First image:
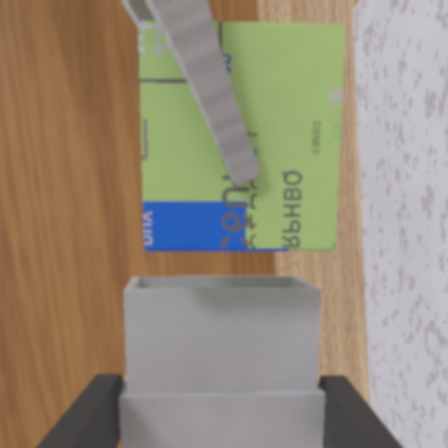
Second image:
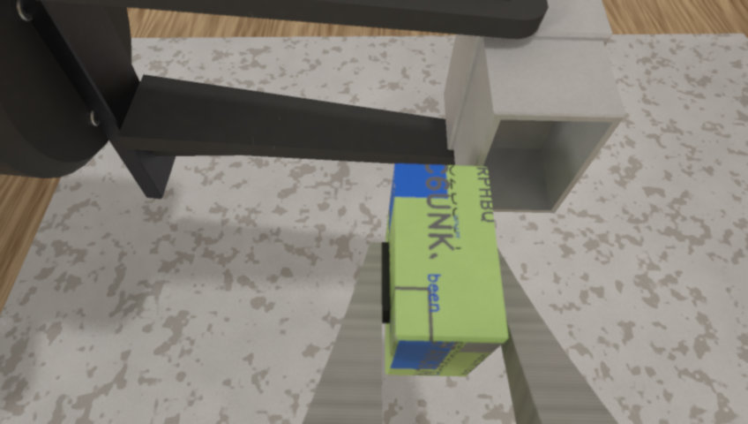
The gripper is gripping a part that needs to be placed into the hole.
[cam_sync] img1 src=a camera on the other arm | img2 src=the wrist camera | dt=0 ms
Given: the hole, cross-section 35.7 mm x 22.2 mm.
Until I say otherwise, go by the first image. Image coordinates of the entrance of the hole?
[219, 281]

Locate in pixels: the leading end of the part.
[236, 248]

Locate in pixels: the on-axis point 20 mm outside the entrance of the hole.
[219, 185]

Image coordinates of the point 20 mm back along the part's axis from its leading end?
[237, 129]

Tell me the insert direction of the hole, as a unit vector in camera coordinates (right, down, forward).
[0.00, 0.97, 0.25]

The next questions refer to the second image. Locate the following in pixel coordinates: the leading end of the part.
[429, 203]

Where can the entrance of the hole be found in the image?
[529, 171]

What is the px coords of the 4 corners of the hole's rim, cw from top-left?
[500, 119], [613, 122], [551, 210], [466, 208]

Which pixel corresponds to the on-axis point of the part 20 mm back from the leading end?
[433, 288]

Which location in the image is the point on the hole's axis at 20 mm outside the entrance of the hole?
[543, 250]

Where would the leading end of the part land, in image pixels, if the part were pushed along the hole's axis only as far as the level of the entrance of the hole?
[428, 172]

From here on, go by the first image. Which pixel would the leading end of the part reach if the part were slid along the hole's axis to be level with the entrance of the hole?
[235, 295]

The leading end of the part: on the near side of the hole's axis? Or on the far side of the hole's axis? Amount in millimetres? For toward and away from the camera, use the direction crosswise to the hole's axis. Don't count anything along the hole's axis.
Near side, 23.0 mm

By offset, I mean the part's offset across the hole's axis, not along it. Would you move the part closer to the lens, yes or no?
No

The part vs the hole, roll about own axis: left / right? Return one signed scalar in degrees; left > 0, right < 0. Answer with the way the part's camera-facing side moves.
1

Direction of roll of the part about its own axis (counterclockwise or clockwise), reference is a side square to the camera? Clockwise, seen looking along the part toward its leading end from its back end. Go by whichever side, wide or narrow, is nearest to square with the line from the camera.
Counterclockwise

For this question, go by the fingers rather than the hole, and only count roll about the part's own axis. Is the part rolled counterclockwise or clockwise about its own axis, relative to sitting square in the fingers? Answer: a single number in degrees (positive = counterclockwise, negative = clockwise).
-1
